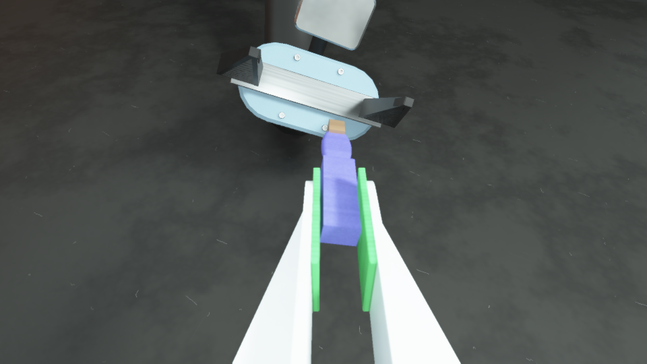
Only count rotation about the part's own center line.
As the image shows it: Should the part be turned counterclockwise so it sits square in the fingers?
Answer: Yes
